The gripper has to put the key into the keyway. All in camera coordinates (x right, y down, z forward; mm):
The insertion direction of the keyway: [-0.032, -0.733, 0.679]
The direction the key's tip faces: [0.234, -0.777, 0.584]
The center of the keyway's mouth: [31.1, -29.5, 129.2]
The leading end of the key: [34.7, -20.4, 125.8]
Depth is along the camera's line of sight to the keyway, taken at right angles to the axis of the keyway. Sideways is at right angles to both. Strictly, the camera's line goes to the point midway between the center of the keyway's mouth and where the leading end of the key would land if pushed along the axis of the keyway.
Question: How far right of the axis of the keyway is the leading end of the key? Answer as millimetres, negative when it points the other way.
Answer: 1.4

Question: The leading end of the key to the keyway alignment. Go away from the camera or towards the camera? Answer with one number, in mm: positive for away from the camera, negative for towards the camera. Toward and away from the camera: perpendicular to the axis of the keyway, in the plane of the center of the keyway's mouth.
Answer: -4.8

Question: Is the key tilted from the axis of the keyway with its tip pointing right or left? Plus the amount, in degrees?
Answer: 16° right
